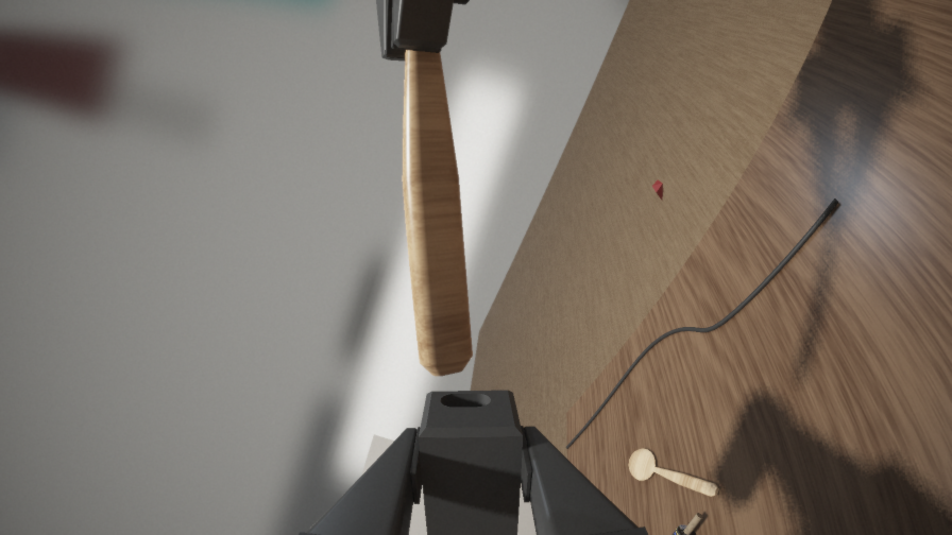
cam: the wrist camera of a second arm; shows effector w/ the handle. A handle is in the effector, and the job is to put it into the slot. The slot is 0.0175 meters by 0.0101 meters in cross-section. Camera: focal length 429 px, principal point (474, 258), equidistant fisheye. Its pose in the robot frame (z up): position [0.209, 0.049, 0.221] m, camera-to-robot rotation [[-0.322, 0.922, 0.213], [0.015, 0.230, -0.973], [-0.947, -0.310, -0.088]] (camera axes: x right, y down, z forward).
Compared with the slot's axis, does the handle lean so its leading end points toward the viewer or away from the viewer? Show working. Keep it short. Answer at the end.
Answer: If it were straight, the handle would be seen about 66° from end-on
It's seen about 69° from end-on
Its tail end leans 69 - 66 = 3° away from the viewer, so its leading end points toward the viewer
So: Toward
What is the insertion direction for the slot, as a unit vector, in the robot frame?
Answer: [0.94, 0.08, -0.33]
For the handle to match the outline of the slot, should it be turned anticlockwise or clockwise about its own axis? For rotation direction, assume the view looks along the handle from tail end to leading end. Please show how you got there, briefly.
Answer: Across its leading end, its midline runs from (432, 374) to (462, 368)
Matched to the slot, that would run from (431, 372) to (463, 370)
So it's rolled about 24° anticlockwise
So: Clockwise
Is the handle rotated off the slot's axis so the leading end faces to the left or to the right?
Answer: Right
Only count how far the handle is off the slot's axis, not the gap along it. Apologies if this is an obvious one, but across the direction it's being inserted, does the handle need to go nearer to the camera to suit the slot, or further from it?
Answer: further
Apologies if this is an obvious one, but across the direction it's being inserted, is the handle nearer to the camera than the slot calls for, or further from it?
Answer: nearer
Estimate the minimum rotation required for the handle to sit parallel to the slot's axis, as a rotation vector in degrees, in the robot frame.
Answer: [-1, -4, -3]
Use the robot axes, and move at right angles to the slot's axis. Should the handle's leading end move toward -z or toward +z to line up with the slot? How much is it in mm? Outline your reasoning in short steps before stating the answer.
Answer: Move to the right ≈ 5.4 mm, along [-0.33, -0.03, -0.94]
Move away from the viewer ≈ 21.8 mm, along [0.08, -1.00, 0.01]
z: 5.4 × -0.94 + 21.8 × 0.01 = -4.9 mm
So: 4.9 mm -z
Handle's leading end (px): (447, 371)
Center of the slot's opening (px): (465, 400)
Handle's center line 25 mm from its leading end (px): (439, 285)
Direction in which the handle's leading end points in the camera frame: [0.07, 0.99, 0.11]
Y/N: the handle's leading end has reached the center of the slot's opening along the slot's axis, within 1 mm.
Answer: No
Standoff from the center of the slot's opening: 20.9 mm
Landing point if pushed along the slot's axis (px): (449, 433)
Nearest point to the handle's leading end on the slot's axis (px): (464, 344)
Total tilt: 4°
